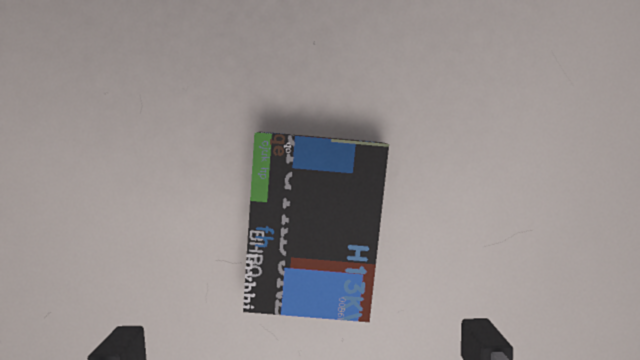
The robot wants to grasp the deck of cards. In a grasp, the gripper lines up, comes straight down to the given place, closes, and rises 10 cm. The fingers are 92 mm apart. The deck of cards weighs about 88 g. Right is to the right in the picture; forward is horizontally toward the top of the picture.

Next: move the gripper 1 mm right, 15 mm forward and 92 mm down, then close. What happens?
It's held firmly, and lifts cleanly.

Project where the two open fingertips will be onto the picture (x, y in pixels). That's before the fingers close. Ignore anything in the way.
(222, 221) and (402, 217)
